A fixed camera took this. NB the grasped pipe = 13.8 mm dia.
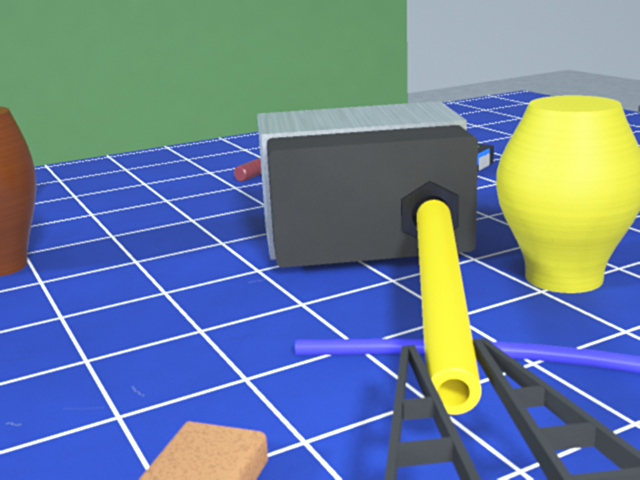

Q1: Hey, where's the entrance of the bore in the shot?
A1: (430, 213)

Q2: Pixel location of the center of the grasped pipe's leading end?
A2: (433, 215)

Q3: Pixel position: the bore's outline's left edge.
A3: (411, 214)

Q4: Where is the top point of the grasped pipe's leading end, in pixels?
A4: (434, 200)

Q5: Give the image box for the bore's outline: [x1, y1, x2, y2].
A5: [411, 195, 448, 231]

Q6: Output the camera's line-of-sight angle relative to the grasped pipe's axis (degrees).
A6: 19°

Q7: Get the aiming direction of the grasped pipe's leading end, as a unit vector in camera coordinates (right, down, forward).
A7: [0.09, -0.35, 0.93]

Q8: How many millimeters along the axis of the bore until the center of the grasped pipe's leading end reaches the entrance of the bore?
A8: 8.4 mm

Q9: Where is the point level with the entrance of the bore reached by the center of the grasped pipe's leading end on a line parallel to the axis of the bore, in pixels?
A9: (428, 209)

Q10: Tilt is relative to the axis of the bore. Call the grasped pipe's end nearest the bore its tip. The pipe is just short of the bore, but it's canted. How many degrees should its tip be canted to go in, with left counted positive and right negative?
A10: +12°

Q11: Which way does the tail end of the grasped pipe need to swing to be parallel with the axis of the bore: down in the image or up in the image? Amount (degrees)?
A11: Up, 1°

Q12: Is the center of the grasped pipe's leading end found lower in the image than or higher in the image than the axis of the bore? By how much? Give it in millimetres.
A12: Higher, 1.8 mm

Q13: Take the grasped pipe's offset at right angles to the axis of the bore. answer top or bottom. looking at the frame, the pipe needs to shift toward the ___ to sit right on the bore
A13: bottom

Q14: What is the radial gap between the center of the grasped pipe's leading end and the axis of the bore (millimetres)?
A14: 2.0 mm
